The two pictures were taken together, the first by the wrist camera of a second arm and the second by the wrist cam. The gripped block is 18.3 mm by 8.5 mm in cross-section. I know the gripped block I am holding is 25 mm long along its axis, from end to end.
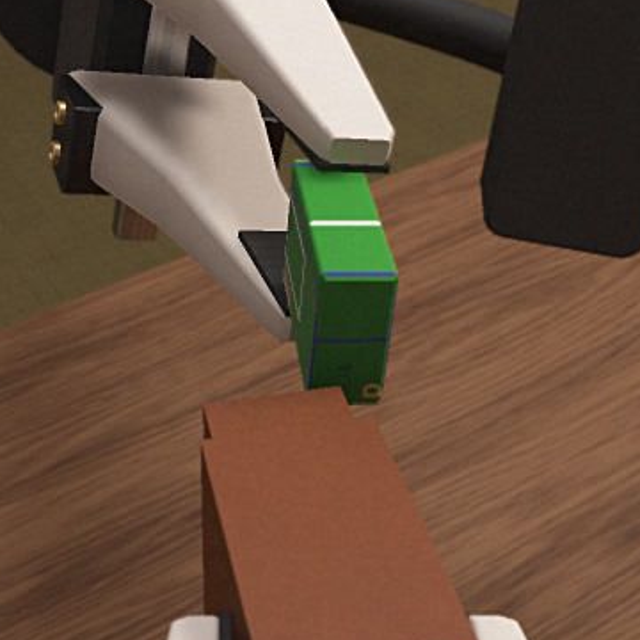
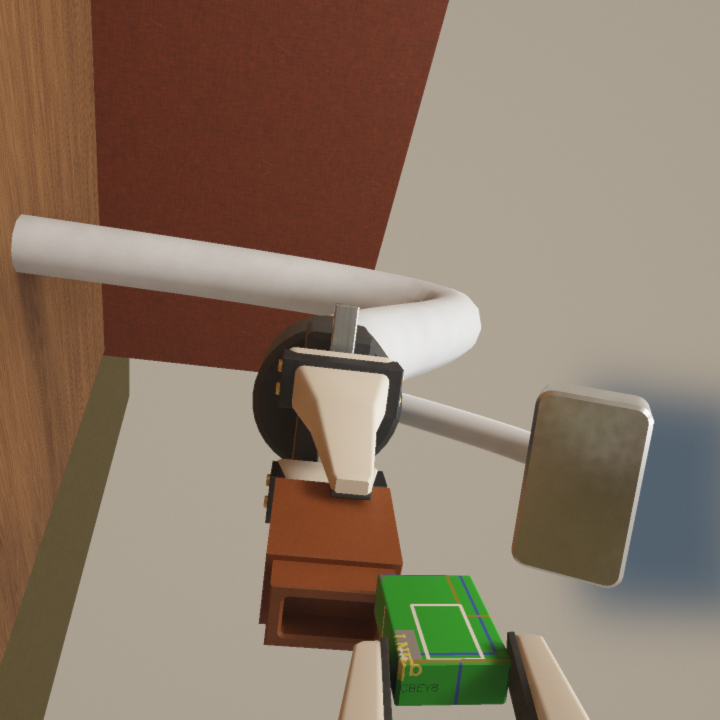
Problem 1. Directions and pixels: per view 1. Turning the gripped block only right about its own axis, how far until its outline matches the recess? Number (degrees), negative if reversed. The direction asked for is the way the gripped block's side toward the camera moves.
-3
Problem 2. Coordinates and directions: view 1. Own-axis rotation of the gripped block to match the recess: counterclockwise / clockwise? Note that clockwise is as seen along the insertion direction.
clockwise
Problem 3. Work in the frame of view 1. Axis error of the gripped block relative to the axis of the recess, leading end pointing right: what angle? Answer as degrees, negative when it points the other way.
-7
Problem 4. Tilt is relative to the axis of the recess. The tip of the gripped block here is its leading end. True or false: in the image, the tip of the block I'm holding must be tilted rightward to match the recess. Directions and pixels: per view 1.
True
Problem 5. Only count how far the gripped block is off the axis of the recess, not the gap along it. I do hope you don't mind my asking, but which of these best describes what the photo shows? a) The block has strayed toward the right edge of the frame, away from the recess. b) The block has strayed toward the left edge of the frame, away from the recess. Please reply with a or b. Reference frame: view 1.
a
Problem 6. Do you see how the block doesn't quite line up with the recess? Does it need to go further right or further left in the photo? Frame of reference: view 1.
It needs to go further left.
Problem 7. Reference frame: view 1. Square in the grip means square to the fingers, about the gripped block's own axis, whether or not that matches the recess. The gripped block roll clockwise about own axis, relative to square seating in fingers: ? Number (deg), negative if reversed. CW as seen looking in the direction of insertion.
8
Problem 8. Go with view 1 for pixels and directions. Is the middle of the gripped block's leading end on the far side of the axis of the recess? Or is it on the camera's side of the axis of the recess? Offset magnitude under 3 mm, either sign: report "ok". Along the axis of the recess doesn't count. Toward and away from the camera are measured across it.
camera's side
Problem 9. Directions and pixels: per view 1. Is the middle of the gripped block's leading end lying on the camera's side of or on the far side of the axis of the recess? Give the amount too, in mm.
camera's side, 12.9 mm
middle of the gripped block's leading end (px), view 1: [352, 344]
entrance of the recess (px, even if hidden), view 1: [270, 481]
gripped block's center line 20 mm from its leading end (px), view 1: [325, 240]
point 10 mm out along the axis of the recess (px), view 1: [251, 423]
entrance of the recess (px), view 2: [330, 620]
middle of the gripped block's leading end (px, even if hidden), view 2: [422, 592]
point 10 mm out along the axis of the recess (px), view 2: [330, 660]
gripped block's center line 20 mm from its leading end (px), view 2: [447, 664]
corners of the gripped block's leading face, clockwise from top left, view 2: [380, 575], [467, 576], [462, 609], [376, 609]
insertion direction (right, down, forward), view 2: [-0.05, -0.36, 0.93]
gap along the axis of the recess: 1.0 mm
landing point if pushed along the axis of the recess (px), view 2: [421, 589]
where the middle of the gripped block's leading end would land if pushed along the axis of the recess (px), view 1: [355, 350]
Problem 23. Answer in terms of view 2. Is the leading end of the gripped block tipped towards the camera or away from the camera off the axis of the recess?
away
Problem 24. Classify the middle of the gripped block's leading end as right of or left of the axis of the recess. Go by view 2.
right
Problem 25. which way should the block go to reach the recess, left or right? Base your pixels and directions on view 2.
left
